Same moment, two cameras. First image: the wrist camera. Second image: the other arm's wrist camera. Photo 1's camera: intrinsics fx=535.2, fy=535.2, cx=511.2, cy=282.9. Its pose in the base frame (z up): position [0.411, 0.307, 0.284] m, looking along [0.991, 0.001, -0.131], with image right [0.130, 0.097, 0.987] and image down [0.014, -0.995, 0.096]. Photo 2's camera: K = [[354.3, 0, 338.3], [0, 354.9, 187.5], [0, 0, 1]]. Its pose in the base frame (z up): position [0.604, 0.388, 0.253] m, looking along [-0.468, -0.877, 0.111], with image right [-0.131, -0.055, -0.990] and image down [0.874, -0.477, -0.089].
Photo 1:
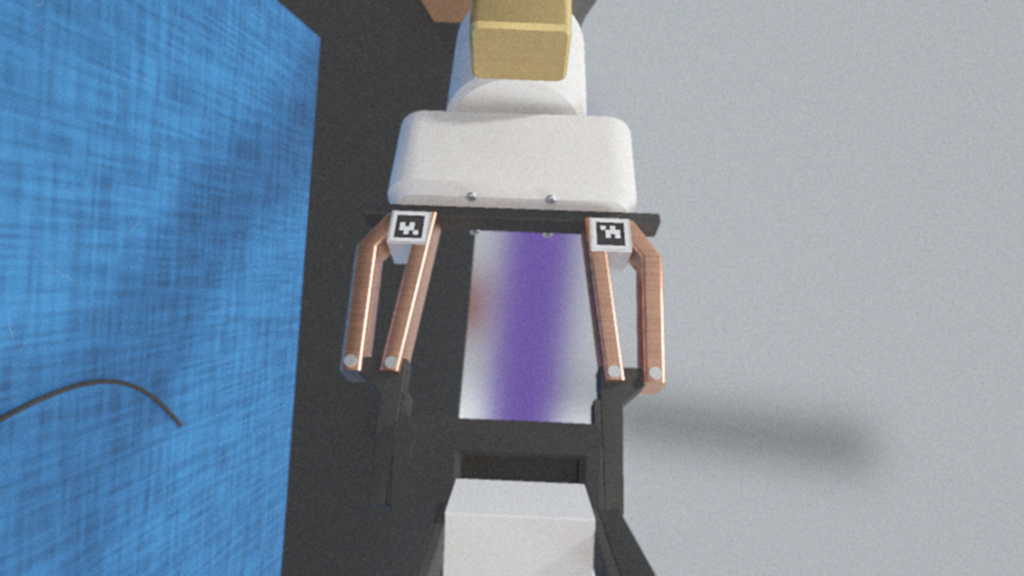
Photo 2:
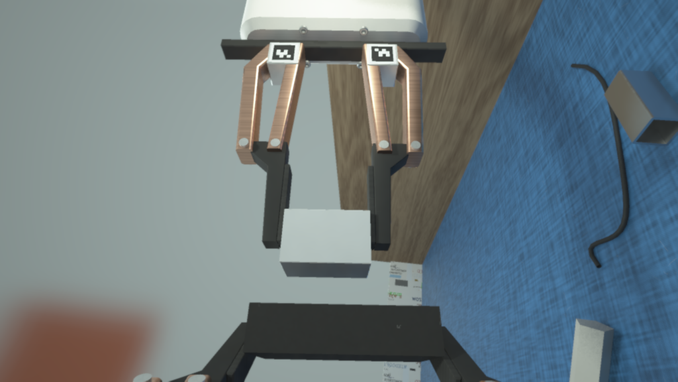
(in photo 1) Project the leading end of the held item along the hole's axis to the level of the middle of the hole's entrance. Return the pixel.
(518, 497)

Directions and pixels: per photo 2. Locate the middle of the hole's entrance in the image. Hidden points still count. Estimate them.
(324, 313)

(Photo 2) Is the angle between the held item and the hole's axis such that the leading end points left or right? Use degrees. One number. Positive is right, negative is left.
0

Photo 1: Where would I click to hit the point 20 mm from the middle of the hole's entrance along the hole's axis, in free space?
(518, 525)

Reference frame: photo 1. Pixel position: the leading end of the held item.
(518, 521)

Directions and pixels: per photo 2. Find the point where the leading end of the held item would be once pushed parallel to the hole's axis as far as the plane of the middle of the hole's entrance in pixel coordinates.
(324, 313)

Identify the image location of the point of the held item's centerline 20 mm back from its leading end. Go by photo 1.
(518, 556)

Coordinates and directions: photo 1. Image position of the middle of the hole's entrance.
(518, 497)

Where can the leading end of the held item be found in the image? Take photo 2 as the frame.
(326, 270)

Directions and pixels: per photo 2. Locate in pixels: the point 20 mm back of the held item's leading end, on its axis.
(327, 226)

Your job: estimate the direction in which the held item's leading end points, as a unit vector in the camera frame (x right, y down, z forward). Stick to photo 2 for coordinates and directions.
[-0.02, 0.88, -0.48]

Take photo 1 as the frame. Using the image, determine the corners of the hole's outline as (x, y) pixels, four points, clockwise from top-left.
(460, 456), (580, 461), (577, 538), (457, 533)

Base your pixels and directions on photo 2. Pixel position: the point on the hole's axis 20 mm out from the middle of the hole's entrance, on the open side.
(326, 264)
